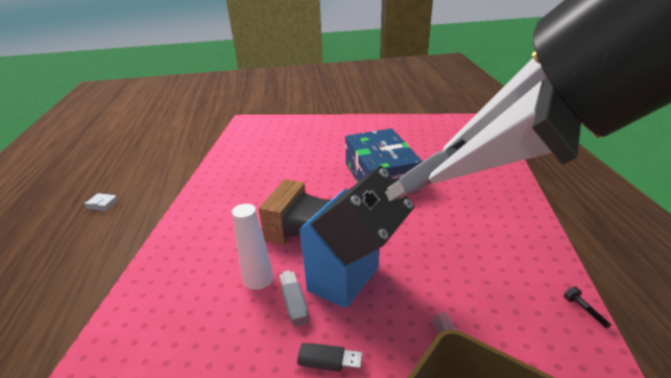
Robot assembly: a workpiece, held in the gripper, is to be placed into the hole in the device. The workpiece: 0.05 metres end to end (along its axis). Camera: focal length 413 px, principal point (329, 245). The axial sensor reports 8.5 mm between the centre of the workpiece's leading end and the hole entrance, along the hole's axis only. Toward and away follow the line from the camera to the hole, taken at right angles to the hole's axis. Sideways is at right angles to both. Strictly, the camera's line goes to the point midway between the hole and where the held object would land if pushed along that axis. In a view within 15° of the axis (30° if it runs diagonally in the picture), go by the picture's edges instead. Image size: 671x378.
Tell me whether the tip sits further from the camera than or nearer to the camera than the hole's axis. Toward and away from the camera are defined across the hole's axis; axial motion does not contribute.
further

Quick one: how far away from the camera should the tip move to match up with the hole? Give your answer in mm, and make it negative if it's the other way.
-10.6

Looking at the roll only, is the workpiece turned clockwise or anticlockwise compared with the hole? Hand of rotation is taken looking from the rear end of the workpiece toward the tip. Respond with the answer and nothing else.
clockwise

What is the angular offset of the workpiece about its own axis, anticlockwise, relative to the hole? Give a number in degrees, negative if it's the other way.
-22

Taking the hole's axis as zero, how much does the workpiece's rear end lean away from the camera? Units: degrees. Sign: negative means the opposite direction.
0
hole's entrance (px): (371, 200)
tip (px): (393, 195)
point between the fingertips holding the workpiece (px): (437, 165)
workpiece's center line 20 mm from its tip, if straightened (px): (414, 181)
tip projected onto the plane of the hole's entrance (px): (384, 200)
